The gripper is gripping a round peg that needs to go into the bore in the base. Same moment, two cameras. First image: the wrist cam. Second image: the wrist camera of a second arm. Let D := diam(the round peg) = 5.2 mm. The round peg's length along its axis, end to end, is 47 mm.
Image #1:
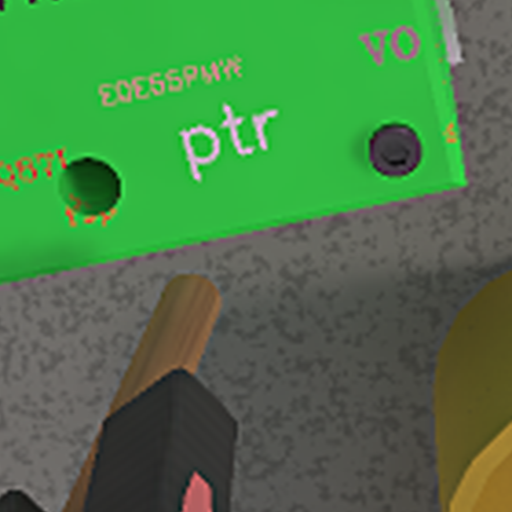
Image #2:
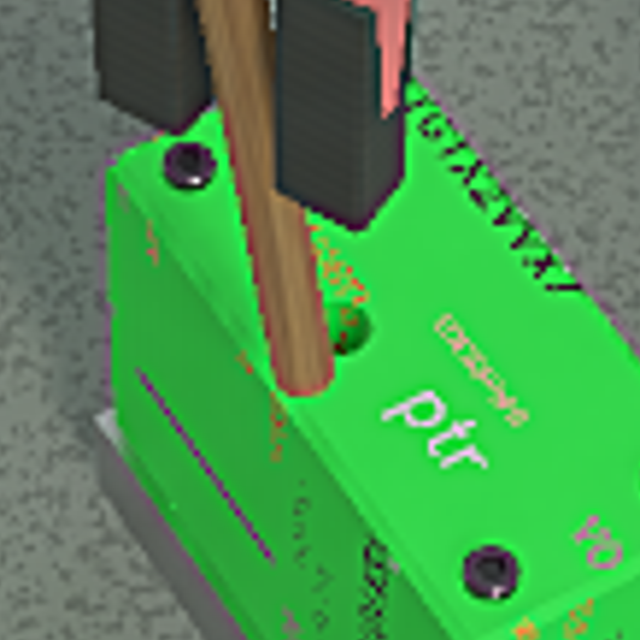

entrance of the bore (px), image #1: [89, 187]
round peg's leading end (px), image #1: [192, 297]
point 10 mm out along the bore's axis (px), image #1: [72, 231]
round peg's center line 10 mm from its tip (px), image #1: [165, 361]
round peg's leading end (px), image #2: [304, 376]
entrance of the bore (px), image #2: [339, 327]
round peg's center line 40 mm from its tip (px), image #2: [235, 13]
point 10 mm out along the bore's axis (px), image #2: [343, 255]
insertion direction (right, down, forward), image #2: [-0.01, 0.50, 0.87]
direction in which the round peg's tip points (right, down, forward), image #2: [0.14, 0.58, 0.80]
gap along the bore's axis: 9.0 mm
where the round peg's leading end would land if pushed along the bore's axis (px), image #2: [301, 439]
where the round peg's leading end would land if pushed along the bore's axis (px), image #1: [202, 254]
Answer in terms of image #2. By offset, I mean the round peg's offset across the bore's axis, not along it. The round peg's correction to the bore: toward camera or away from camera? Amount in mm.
Away from camera, 11.7 mm.
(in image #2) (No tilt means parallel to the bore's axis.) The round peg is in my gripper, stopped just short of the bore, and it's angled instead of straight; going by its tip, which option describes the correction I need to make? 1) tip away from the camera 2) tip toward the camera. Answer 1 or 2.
1
